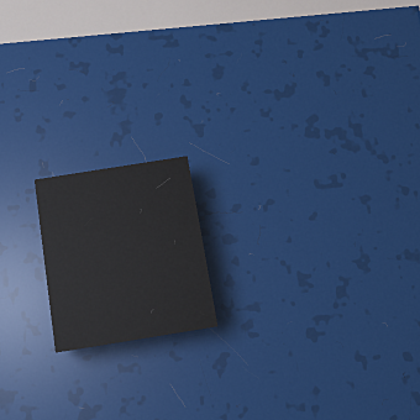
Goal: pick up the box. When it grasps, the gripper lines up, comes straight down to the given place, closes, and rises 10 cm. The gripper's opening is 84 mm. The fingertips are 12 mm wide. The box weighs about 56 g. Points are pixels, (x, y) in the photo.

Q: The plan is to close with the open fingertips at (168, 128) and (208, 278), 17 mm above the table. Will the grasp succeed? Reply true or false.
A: false
